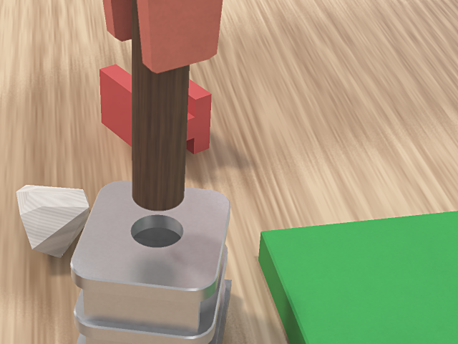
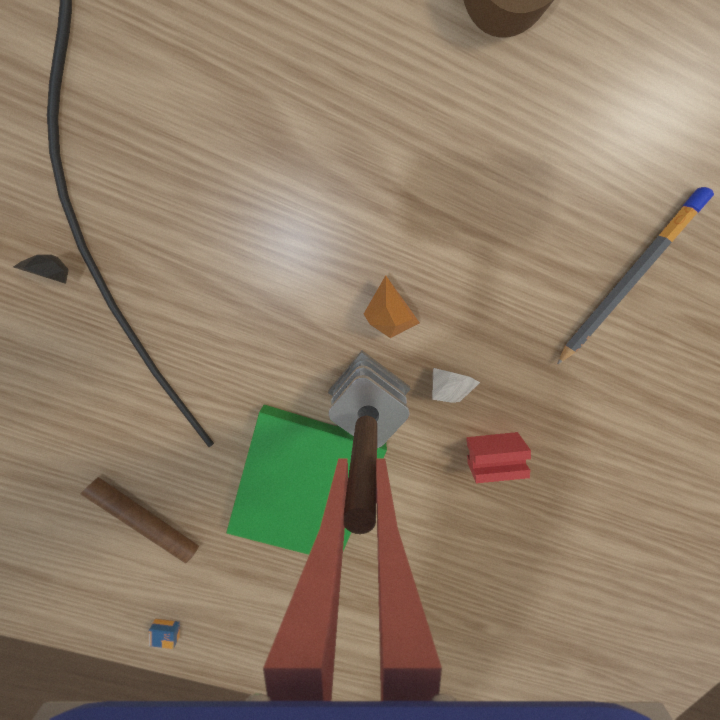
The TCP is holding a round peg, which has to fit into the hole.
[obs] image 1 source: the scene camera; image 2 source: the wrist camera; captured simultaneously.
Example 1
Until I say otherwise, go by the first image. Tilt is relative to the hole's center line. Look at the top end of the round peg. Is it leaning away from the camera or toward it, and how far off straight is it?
Toward the camera, 2 degrees
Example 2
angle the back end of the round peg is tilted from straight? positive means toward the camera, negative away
+2°
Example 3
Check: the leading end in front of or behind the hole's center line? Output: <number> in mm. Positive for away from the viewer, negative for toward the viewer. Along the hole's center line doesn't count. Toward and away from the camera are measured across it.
-0.8
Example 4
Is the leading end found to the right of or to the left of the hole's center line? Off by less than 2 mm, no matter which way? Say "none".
none
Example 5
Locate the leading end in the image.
(158, 194)
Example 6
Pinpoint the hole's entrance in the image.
(157, 230)
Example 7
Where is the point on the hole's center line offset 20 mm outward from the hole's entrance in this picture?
(157, 160)
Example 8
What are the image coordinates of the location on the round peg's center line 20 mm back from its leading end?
(159, 121)
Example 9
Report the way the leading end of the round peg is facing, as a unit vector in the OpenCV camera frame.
[-0.06, 0.81, 0.59]
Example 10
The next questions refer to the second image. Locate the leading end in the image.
(366, 425)
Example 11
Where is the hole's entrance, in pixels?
(368, 415)
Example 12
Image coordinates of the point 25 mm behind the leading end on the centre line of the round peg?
(364, 453)
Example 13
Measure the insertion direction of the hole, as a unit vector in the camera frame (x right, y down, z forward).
[0.00, -0.34, 0.94]
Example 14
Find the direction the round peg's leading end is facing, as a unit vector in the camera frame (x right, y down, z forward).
[0.03, -0.34, 0.94]
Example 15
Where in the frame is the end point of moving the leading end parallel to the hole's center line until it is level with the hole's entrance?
(366, 415)
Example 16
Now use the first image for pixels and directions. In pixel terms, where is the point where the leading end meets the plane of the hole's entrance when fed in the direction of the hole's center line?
(158, 232)
